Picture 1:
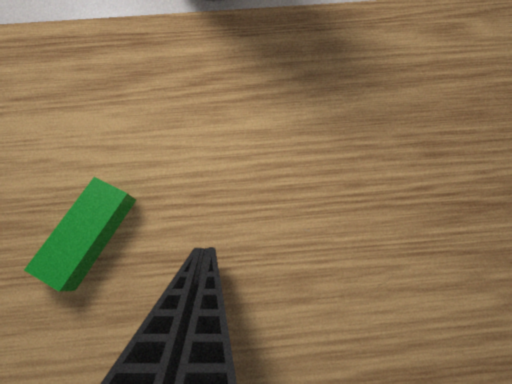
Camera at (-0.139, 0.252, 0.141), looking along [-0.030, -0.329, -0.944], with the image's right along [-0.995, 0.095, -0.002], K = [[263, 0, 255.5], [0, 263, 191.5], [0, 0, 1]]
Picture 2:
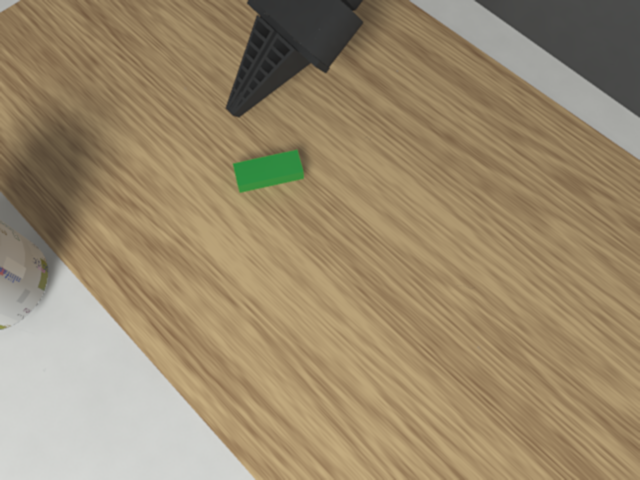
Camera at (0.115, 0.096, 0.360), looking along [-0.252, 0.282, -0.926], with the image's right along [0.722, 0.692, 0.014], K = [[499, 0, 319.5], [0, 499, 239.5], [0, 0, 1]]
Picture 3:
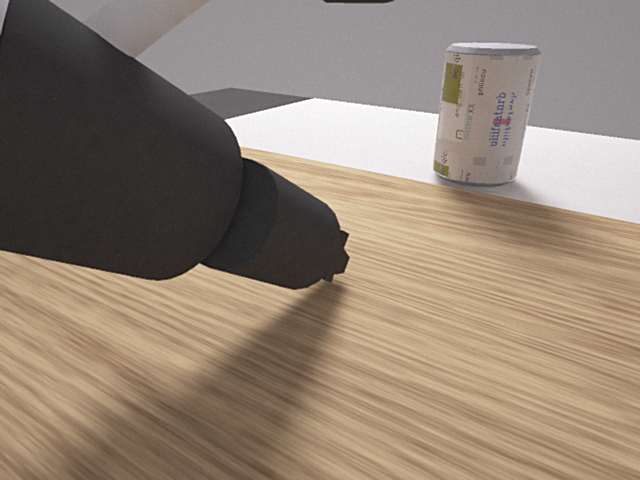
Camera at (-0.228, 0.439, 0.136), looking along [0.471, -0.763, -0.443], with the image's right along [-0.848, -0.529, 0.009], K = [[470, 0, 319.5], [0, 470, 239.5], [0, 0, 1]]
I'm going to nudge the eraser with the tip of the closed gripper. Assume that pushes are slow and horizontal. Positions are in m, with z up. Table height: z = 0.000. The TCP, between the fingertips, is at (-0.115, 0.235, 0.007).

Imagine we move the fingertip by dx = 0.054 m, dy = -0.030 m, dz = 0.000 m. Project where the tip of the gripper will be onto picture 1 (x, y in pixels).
(102, 206)

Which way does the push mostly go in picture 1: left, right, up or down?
left

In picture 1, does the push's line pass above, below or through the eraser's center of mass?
Above it

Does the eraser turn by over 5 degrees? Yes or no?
Yes
